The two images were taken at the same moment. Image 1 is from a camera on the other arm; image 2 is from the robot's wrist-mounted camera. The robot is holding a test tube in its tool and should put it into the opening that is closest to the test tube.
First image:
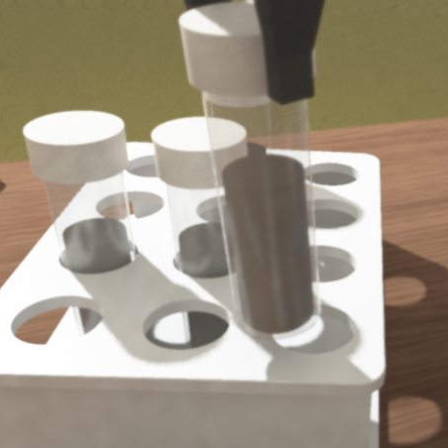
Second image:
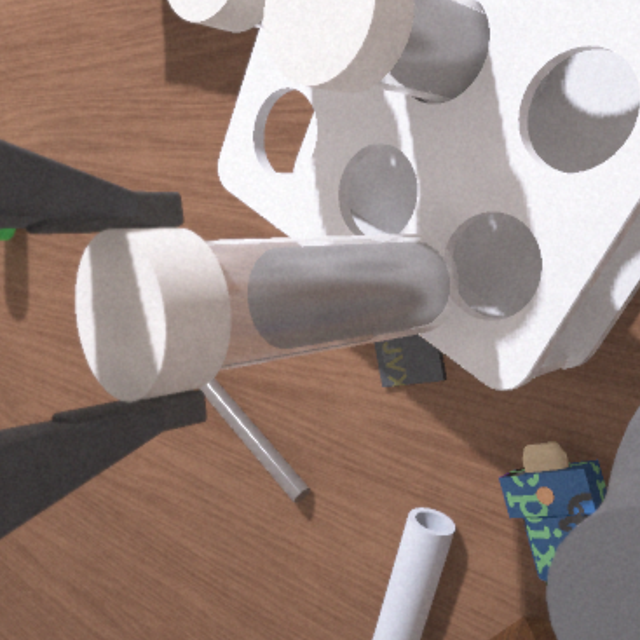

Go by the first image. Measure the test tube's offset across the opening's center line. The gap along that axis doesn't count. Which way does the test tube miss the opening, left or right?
left

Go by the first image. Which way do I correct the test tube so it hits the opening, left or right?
right

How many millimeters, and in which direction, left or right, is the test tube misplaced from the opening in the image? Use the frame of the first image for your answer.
9.9 mm, left

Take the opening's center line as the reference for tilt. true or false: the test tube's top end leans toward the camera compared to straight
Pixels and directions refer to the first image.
true

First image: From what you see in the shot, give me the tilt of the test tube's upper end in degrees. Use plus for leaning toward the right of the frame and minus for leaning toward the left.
-3°

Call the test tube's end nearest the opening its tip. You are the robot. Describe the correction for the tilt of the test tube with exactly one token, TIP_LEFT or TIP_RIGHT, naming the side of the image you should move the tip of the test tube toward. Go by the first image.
TIP_LEFT

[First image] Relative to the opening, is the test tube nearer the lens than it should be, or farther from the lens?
Nearer

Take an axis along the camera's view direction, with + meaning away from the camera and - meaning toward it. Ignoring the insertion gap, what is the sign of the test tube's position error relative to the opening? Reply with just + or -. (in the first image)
-
